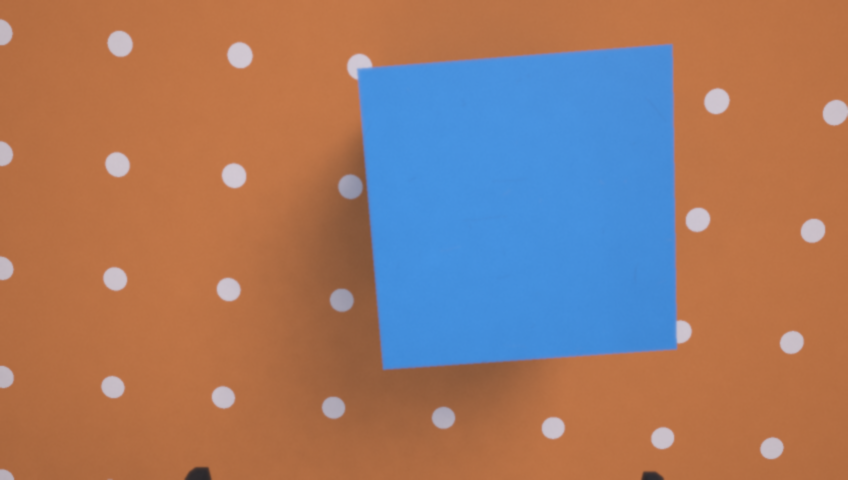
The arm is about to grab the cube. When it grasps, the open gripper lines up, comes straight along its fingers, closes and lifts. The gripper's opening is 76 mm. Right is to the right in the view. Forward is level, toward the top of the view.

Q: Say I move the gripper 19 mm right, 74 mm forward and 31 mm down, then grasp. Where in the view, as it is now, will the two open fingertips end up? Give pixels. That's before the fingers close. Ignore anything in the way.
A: (338, 71) and (693, 73)

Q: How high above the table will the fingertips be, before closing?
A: 29 mm

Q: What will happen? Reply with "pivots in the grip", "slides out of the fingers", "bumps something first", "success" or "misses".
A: success

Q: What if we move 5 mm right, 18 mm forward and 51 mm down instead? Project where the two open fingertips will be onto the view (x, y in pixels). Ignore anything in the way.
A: (299, 302) and (587, 304)

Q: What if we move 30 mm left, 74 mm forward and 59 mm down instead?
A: (168, 91) and (455, 93)
